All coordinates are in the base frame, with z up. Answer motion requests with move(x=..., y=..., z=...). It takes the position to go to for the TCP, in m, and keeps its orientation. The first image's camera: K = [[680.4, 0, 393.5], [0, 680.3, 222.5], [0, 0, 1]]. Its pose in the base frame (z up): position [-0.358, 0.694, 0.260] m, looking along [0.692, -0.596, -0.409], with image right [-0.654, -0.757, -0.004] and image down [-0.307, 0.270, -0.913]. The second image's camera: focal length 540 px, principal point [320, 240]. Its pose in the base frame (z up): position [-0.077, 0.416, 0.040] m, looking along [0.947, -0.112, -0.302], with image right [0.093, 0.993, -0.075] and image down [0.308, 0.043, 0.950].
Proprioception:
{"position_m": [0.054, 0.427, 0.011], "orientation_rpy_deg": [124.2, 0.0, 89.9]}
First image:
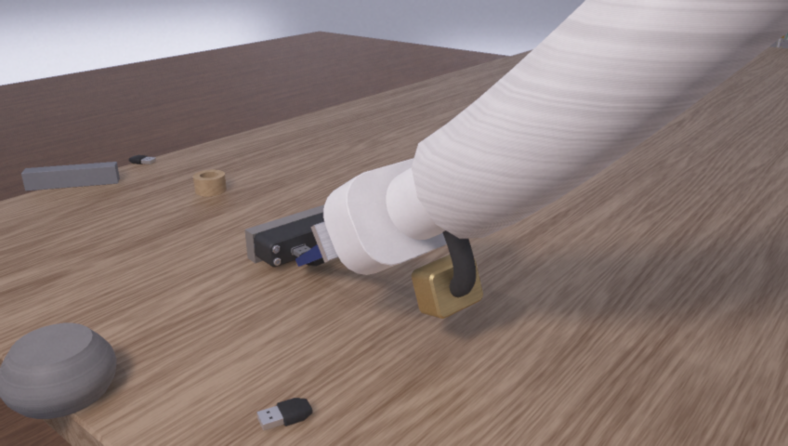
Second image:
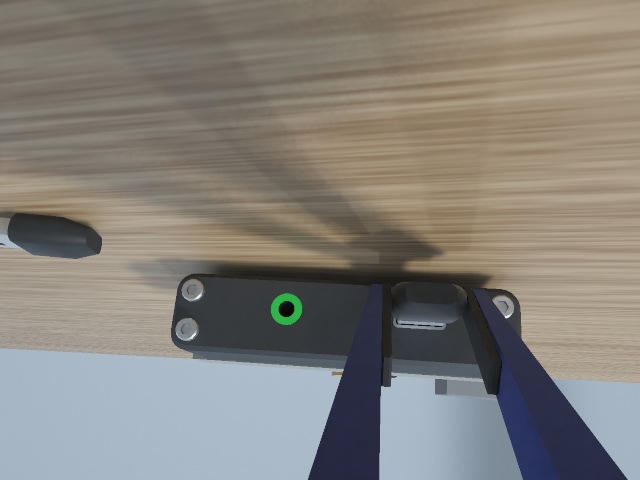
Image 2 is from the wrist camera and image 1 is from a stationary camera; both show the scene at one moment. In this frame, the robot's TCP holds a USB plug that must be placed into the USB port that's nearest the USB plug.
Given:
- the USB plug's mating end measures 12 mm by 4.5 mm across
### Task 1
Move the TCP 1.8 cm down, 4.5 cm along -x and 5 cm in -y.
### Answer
move(x=0.009, y=0.377, z=-0.007)
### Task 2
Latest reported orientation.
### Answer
[124.2, 0.0, 89.9]
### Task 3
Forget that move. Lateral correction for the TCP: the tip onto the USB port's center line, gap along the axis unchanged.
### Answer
move(x=0.054, y=0.427, z=0.011)
